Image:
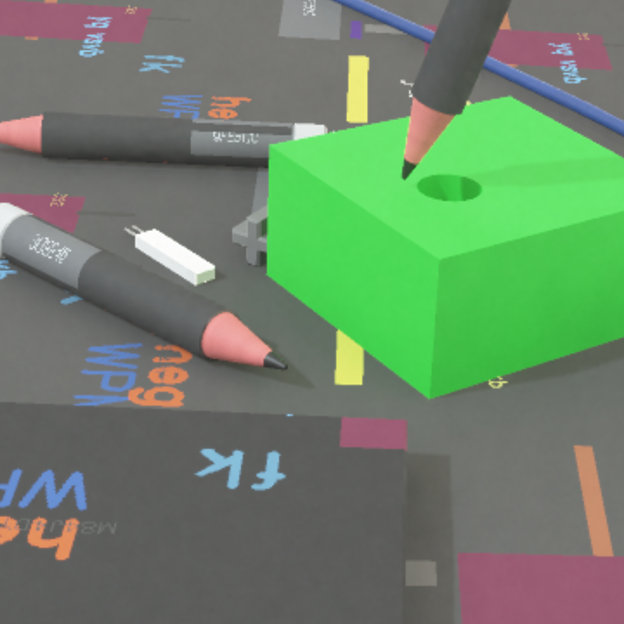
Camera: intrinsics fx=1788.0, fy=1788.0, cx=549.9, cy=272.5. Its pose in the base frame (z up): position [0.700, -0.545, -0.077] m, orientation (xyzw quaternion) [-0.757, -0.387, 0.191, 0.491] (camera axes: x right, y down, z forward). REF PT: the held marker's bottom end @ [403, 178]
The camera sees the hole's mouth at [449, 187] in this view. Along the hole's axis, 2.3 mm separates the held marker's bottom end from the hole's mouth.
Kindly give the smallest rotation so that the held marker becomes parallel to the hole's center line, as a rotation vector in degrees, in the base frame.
[16, -10, 0]

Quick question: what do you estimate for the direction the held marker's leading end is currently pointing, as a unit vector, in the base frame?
[-0.17, -0.27, -0.95]

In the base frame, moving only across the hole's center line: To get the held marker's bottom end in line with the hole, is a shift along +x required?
yes

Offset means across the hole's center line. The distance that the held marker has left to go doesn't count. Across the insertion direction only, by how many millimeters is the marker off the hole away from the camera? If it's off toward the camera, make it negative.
-1.7 mm

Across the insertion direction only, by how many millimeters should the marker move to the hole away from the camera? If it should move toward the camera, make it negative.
+1.7 mm

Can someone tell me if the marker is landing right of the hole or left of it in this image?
It's landing left of it.

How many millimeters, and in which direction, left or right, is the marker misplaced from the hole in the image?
11.2 mm, left

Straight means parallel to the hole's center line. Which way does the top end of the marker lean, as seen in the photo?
Right

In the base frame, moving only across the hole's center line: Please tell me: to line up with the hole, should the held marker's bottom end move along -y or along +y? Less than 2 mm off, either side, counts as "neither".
+y

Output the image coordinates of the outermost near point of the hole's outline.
[449, 201]

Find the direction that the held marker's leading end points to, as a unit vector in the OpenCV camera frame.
[-0.40, 0.84, 0.37]

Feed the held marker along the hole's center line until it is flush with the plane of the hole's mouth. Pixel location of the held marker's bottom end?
[402, 187]

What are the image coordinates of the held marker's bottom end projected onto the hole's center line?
[450, 178]
